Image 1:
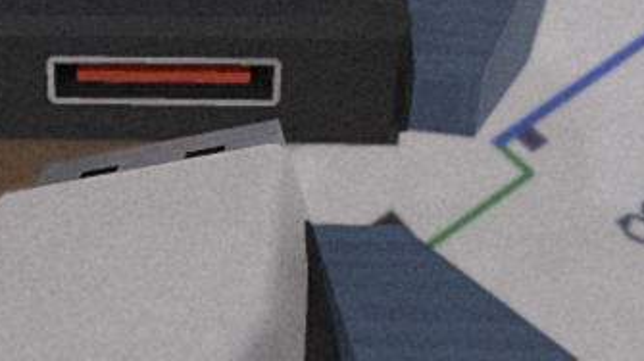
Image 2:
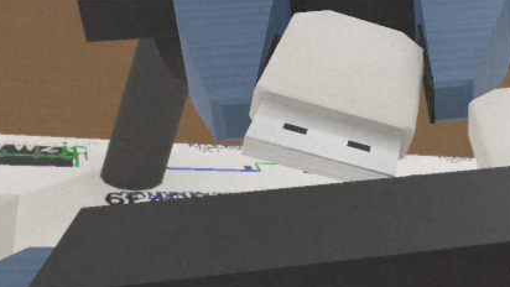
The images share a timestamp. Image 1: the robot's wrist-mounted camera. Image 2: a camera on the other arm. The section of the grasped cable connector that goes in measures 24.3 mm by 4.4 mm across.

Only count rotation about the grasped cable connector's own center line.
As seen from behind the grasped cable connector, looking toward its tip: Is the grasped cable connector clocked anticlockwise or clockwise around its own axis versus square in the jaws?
Anticlockwise
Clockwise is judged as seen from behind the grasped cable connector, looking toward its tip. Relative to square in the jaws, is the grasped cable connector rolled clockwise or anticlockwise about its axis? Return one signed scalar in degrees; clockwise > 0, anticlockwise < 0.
-18
